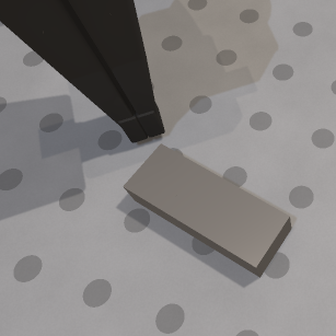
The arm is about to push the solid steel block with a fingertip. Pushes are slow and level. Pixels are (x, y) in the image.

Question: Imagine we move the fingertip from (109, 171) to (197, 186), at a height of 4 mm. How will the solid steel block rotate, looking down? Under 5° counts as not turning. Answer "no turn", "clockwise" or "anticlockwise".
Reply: clockwise
